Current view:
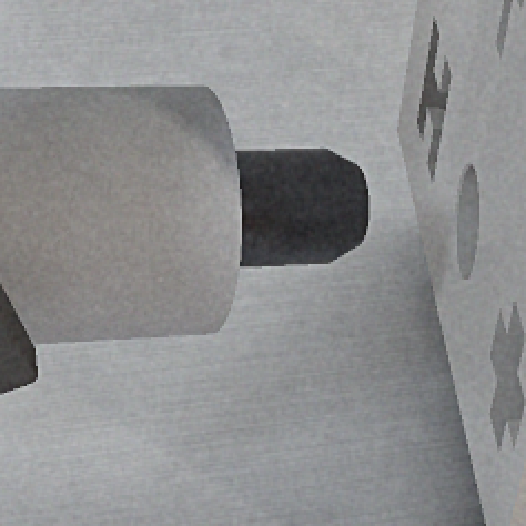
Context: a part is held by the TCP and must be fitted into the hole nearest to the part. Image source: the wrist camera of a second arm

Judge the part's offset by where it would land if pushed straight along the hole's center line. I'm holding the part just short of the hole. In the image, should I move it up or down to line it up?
down
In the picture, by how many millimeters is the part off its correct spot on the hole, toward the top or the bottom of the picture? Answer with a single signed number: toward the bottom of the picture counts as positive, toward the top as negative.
-2 mm
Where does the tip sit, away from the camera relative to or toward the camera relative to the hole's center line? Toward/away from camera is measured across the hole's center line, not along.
toward
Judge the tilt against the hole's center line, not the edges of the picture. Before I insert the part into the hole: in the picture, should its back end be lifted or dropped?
Lifted
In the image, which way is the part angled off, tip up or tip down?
Tip up
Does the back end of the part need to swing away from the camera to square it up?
Yes
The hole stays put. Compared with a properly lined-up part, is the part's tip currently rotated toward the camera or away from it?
The tip is rotated 13° away from the camera.
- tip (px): [353, 205]
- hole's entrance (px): [466, 222]
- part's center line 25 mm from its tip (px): [203, 210]
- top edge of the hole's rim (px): [468, 165]
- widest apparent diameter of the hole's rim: 114 px
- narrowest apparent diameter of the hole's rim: 24 px
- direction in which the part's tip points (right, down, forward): [0.95, -0.06, 0.31]
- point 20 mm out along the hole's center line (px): [345, 217]
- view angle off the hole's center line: 78 degrees
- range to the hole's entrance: 28.2 cm
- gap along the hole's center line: 19 mm
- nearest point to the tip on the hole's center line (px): [348, 218]
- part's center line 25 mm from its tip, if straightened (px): [197, 198]
